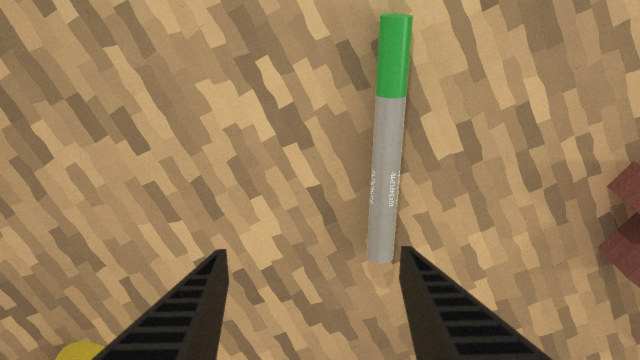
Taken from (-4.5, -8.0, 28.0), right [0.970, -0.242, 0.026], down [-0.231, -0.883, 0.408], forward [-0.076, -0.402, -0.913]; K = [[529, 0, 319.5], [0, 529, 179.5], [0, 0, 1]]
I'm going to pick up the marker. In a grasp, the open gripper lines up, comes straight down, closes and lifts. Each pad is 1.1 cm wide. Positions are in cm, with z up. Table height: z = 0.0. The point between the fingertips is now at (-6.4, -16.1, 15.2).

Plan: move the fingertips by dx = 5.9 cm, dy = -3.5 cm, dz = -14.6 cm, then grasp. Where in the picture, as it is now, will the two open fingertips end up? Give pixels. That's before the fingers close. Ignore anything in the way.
(384, 147) and (471, 146)

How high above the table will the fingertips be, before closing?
0.6 cm

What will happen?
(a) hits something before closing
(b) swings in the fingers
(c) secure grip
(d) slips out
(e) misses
a
